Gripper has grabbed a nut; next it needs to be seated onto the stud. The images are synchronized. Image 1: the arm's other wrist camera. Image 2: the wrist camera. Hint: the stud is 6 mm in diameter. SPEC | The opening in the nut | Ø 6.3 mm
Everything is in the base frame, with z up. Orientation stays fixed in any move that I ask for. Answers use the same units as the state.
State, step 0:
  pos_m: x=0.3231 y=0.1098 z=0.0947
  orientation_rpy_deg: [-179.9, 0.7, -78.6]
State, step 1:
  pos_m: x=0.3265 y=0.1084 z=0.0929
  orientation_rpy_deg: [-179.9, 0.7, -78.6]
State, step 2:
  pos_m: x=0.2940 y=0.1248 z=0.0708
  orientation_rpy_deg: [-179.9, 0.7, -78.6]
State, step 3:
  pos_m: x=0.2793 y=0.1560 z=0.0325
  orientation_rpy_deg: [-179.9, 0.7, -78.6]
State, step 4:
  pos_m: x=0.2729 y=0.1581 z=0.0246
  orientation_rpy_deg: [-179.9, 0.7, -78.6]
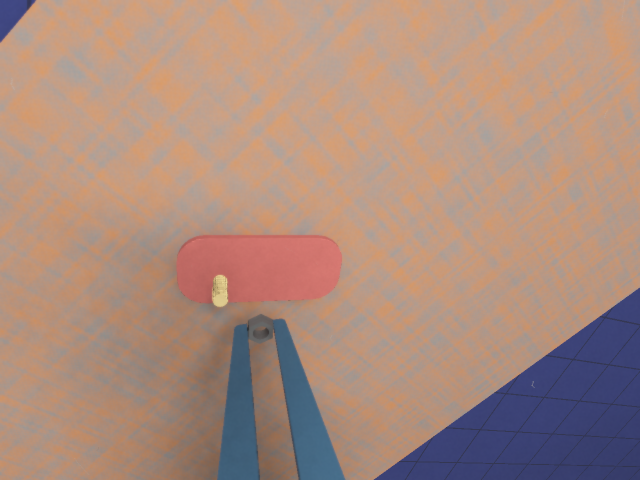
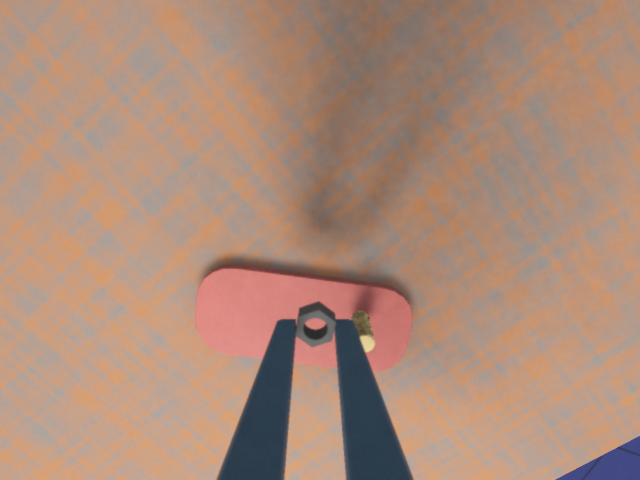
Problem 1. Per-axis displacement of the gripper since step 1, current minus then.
x=-0.0536 y=0.0497 z=-0.0683
